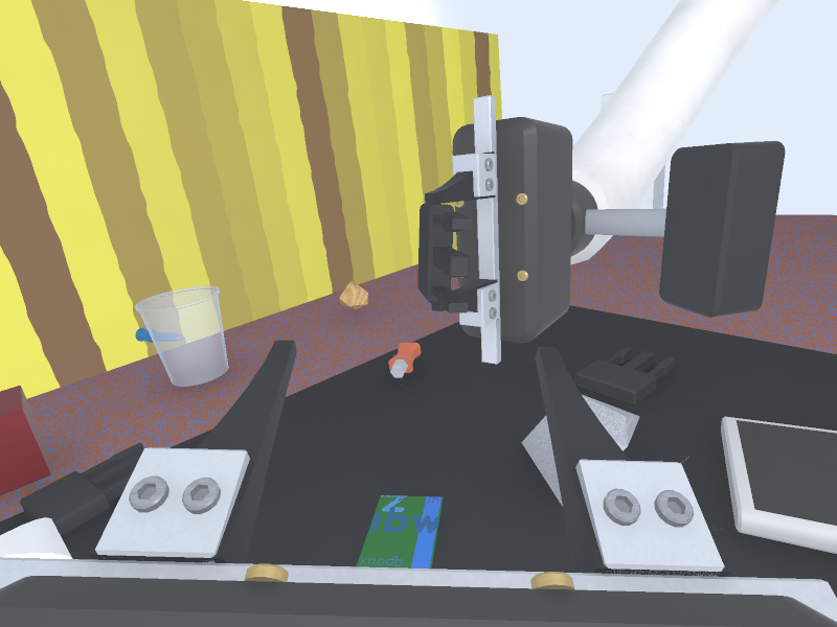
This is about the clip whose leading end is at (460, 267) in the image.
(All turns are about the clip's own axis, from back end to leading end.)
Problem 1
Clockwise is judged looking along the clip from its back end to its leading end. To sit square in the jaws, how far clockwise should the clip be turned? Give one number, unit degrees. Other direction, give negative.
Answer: 5.3

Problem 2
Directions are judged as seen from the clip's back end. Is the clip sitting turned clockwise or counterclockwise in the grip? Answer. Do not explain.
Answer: Counterclockwise
